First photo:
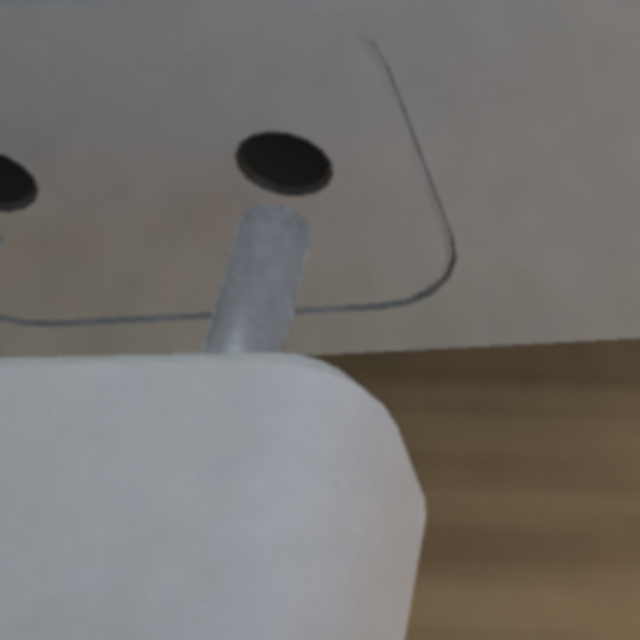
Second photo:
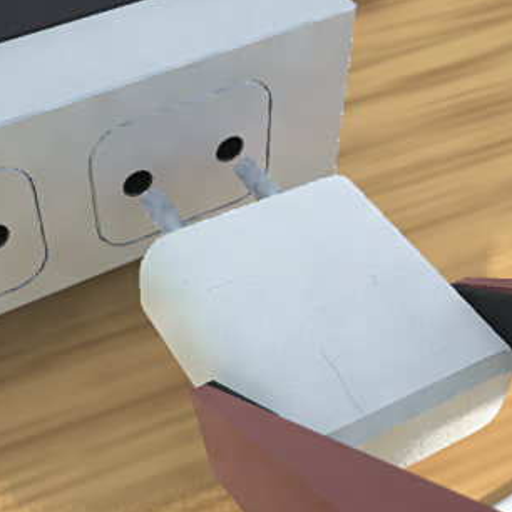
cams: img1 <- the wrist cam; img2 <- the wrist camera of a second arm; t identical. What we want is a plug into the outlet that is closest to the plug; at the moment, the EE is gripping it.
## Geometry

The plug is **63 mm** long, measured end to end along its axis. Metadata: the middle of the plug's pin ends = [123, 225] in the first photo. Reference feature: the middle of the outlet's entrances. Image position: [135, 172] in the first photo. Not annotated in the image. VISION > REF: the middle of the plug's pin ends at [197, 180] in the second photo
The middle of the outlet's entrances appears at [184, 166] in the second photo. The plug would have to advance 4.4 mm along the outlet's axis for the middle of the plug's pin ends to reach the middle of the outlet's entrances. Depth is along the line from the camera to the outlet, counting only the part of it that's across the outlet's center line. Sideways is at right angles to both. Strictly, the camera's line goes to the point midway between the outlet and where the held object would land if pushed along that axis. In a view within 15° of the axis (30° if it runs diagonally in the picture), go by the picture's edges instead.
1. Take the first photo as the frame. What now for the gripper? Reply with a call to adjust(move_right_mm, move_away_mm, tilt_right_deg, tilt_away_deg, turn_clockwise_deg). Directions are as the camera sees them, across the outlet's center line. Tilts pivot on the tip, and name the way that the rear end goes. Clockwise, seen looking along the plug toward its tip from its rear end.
adjust(-0.3, 0.1, 0, 0, -3)
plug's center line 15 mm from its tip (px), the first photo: [57, 421]
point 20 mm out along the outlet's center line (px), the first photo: [49, 429]
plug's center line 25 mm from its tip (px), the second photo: [270, 270]
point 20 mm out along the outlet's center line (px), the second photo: [240, 234]
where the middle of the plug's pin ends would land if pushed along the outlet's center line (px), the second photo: [186, 166]
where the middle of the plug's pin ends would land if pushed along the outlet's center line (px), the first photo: [140, 173]
